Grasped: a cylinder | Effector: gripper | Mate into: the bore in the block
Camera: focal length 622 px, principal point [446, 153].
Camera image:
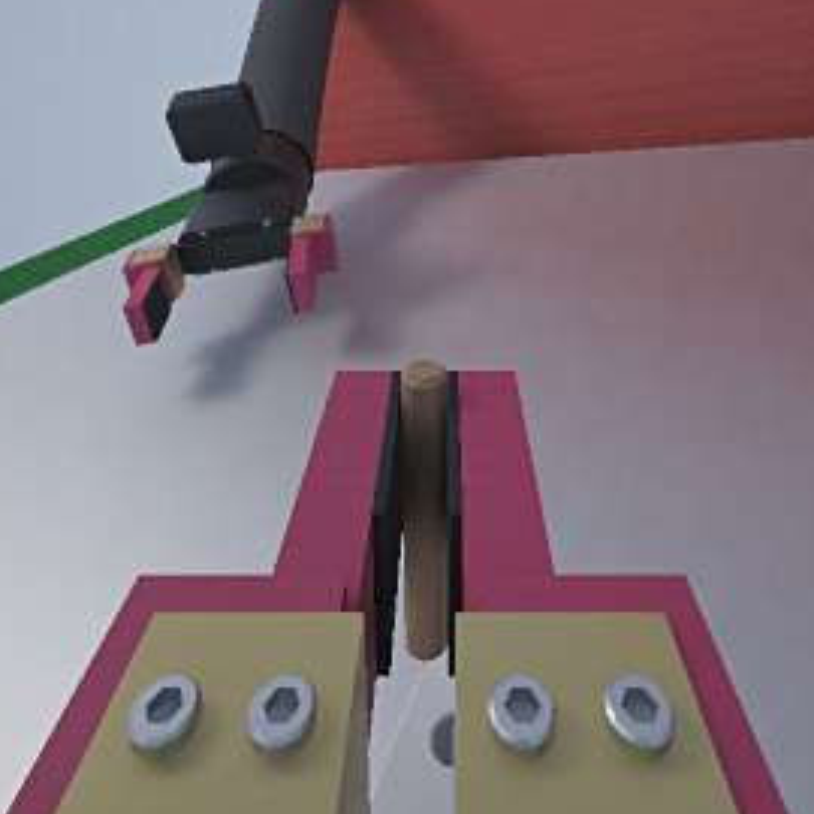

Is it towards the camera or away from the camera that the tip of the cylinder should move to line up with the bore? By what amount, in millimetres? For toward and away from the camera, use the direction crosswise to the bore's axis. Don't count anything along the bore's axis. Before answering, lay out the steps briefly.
Tip at [426, 644], bore at [454, 737]
Gap along the axis ≈ 14.6 mm
Pushed straight in, it lands at [446, 717]
Its miss has a component of 22.1 px away from the camera
Scale that way ≈ 6.92 px/mm
Offset = 22.1 / 6.92 = 3.2 mm
Answer: 3.2 mm towards
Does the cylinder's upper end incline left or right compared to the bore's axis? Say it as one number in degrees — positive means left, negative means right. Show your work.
Tip at [426, 644]
30 mm back along its center line: [425, 471]
If it were straight, that would be at [379, 478]
The difference has a component of 45.5 px right
At about 7.28 px/mm, that's 45.5 / 7.28 = 6.2 mm
Its upper end leans asin(6.2 / 30) = 12° that way, so its tip points left
Answer: -12
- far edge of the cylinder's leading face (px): [422, 629]
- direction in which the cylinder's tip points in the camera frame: [0.00, 0.98, 0.21]
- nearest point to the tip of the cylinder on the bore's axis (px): [433, 663]
